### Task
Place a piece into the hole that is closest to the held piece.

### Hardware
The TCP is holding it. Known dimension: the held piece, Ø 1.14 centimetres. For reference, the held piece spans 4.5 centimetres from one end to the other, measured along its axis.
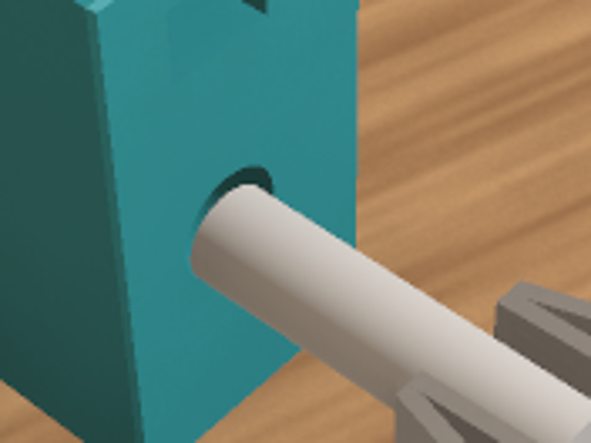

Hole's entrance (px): (229,222)
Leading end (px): (227,232)
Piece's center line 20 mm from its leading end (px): (373,328)
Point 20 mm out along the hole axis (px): (376,317)
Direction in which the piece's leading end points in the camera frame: [-0.73, -0.49, 0.47]
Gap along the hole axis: 0.2 mm
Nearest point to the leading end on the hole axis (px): (231,223)

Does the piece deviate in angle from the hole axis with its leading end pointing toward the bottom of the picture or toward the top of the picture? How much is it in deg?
0°

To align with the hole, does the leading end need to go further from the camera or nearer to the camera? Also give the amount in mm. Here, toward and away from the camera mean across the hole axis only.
0.4 mm nearer

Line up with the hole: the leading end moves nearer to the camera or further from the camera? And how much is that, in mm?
0.4 mm nearer

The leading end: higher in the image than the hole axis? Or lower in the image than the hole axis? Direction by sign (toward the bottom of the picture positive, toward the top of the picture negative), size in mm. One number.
0.9

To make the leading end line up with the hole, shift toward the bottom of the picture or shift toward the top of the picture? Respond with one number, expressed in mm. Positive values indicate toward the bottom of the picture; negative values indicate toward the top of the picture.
-0.9
